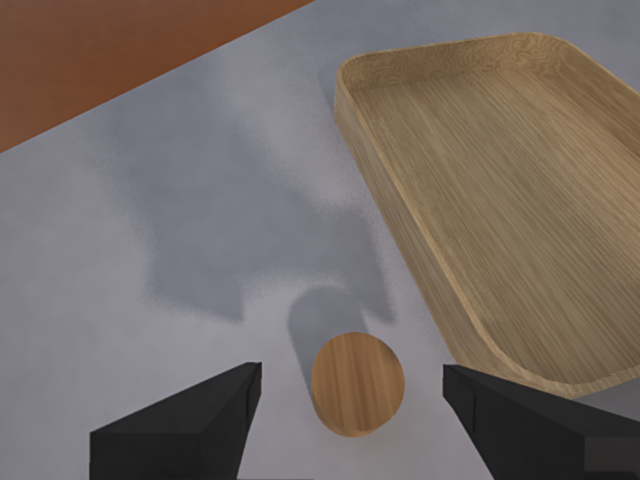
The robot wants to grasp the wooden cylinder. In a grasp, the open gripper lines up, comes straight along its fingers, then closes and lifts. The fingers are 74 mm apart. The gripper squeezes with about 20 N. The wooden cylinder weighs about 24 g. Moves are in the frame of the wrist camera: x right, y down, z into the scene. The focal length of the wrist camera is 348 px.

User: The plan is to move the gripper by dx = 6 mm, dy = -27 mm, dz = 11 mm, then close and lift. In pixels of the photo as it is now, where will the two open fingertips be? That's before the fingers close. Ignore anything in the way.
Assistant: [279, 305] and [446, 308]

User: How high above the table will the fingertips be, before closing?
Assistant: 46 mm

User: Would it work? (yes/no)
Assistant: no

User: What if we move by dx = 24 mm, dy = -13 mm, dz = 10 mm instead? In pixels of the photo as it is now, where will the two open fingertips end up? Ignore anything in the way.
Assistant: [320, 338] and [489, 340]

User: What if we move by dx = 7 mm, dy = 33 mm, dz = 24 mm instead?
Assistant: [285, 425] and [439, 427]
